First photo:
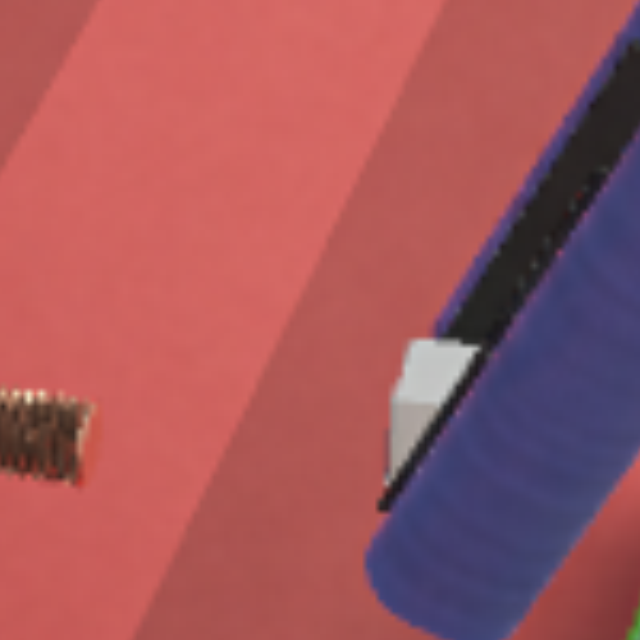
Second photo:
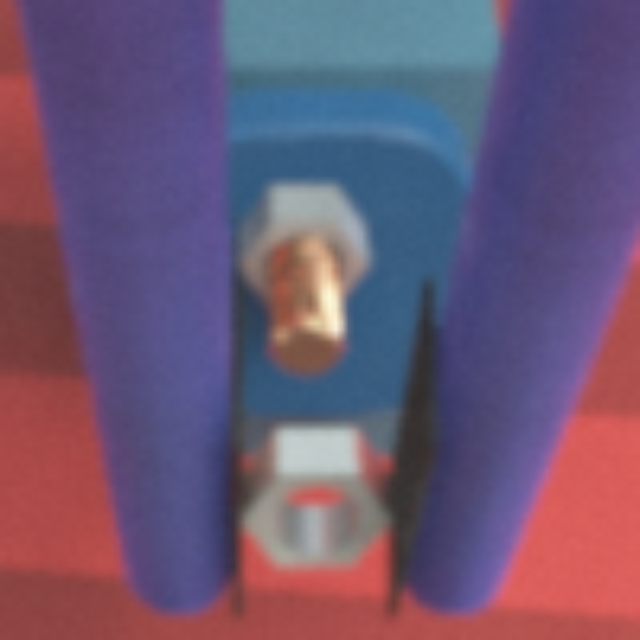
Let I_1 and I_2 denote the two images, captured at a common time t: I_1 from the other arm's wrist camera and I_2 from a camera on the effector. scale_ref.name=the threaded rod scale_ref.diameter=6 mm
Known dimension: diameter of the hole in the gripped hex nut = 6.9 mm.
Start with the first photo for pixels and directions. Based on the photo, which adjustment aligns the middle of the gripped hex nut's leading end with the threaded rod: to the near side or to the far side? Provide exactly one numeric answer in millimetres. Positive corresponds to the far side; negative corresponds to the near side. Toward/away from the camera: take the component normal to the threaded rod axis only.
+5.0

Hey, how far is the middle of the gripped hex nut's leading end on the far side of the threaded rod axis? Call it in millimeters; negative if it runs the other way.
-5.0
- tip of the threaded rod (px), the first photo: (92, 444)
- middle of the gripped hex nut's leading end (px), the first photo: (402, 422)
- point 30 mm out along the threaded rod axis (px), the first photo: (547, 518)
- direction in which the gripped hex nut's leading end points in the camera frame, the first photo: [-0.96, -0.10, 0.26]
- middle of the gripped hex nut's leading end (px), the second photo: (315, 472)
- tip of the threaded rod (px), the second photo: (307, 350)
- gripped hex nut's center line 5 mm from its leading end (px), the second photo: (316, 520)
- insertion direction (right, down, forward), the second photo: [-0.01, -0.80, 0.60]
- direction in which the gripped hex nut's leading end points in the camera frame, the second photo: [0.00, -0.78, 0.63]
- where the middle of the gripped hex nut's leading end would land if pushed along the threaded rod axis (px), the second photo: (307, 288)
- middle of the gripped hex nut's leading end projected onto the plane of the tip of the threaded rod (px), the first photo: (87, 372)

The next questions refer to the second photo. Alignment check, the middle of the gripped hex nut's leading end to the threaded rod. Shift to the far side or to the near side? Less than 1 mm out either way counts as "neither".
far side

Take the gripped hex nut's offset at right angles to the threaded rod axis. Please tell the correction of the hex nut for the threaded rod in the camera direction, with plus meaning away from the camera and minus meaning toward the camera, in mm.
+6.8 mm

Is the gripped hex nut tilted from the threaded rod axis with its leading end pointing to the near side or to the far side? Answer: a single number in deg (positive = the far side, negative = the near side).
+2.3
